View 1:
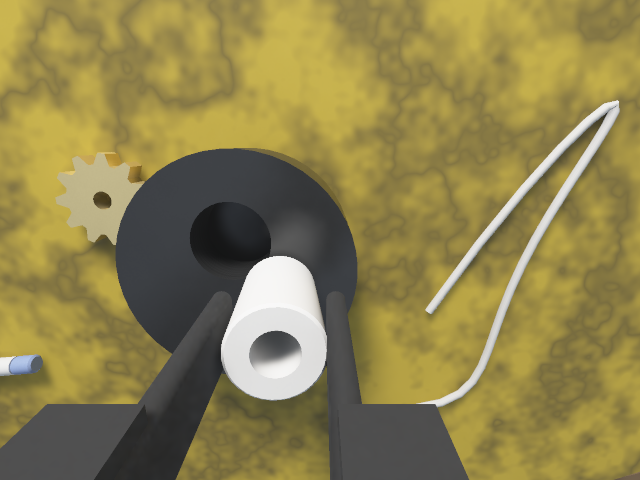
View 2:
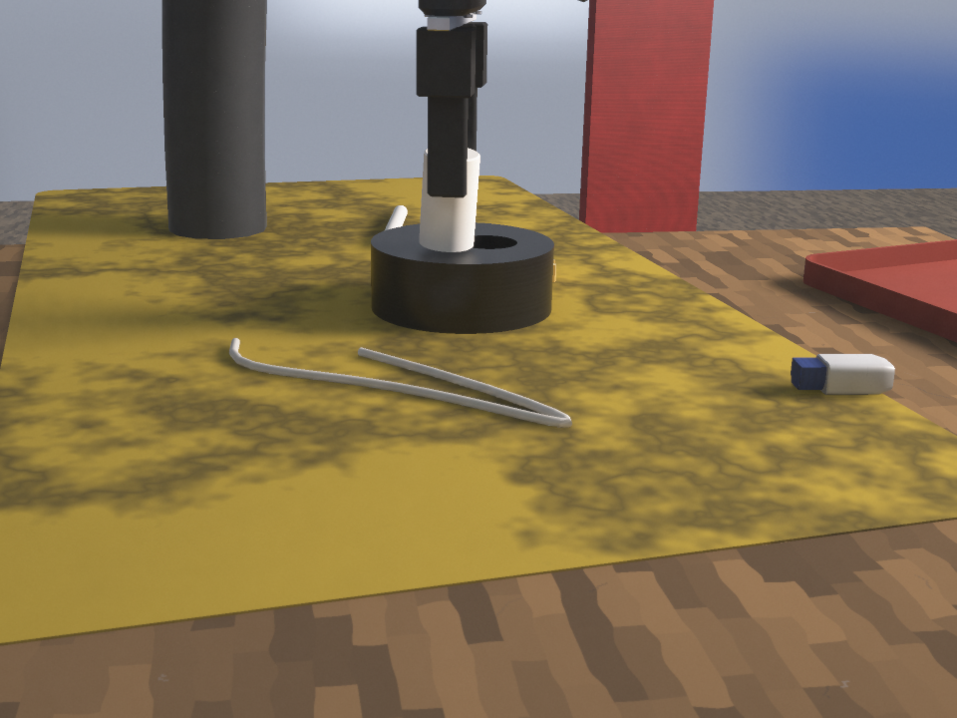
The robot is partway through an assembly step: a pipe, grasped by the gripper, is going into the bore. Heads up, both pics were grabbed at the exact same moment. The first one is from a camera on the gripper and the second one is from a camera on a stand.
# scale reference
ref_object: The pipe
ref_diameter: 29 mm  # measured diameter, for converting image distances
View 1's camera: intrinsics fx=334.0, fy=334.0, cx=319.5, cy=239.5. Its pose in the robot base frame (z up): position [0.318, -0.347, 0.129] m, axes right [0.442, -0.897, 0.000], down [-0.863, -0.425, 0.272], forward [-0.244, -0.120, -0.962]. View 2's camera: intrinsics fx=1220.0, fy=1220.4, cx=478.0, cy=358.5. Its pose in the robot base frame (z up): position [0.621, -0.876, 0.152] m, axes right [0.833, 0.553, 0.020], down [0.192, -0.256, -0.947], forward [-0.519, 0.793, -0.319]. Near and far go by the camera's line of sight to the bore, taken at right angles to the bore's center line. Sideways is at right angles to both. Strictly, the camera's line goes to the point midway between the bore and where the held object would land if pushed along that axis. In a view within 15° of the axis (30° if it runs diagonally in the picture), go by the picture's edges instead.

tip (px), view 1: [279, 290]
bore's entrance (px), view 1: [230, 242]
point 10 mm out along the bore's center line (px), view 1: [223, 249]
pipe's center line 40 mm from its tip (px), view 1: [276, 338]
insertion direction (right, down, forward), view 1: [0.00, -0.27, 0.96]
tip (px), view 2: [446, 242]
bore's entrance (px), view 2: [487, 242]
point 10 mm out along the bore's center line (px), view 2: [487, 223]
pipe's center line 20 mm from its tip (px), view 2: [448, 206]
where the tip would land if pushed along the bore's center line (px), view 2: [446, 248]
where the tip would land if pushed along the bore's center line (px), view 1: [280, 287]
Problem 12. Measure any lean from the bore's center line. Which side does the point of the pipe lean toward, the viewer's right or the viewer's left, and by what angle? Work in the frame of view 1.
The viewer's left, 3°
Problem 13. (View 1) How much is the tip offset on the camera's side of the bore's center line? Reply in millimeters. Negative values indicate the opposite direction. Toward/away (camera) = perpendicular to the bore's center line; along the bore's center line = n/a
-7.7
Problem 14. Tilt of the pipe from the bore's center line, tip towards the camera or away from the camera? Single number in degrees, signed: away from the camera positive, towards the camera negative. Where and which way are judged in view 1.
6
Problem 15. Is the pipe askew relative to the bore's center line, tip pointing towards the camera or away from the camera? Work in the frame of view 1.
away
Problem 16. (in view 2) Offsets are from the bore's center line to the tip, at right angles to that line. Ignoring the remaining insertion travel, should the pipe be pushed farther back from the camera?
Yes.
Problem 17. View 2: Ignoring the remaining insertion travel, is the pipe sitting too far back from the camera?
No.
